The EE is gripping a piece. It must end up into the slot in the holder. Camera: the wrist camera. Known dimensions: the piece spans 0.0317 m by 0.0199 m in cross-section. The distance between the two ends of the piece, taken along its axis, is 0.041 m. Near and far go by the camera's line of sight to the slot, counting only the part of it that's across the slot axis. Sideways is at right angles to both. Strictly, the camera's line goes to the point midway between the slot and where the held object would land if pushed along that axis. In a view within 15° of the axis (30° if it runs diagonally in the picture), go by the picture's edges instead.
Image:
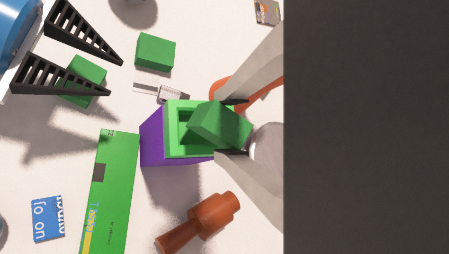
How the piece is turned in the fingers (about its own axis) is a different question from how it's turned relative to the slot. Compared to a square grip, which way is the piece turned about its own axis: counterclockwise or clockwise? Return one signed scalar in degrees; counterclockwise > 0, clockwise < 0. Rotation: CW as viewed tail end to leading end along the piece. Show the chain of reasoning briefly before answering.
Across its leading end, its midline runs from (202, 136) to (214, 115)
Square in the fingers, that would run from (208, 137) to (208, 114)
So it's rolled about 31° clockwise
=> -31
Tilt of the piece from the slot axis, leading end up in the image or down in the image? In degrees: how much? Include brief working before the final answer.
Leading end at (208, 125)
30 mm back along its center line: (222, 125)
If it were straight, that would be at (223, 117)
The difference has a component of 6.6 px down in the image
At about 1.47 px/mm, that's 6.6 / 1.47 = 4.5 mm
Its tail end leans asin(4.5 / 30) = 9° that way, so its leading end points up in the image
=> Up, 9 degrees
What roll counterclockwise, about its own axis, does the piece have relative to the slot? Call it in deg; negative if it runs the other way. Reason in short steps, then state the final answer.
Across its leading end, its midline runs from (202, 136) to (214, 115)
Matched to the slot, that would run from (208, 137) to (208, 114)
So it's rolled about 31° clockwise
=> -31
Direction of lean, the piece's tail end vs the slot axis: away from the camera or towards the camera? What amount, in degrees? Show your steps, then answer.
Leading end at (208, 125)
30 mm back along its center line: (222, 125)
If it were straight, that would be at (223, 117)
The difference has a component of 5.4 px towards the camera
At about 1.32 px/mm, that's 5.4 / 1.32 = 4.1 mm
Its tail end leans asin(4.1 / 30) = 8° that way, so its leading end points away from the camera
=> Towards, 8 degrees
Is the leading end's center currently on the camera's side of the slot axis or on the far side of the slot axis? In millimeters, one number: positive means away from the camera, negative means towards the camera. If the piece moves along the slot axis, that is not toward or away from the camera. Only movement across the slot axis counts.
+2.1
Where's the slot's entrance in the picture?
(204, 127)
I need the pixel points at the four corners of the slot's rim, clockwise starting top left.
(178, 109), (225, 111), (227, 143), (180, 144)
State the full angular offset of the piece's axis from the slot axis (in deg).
12 degrees
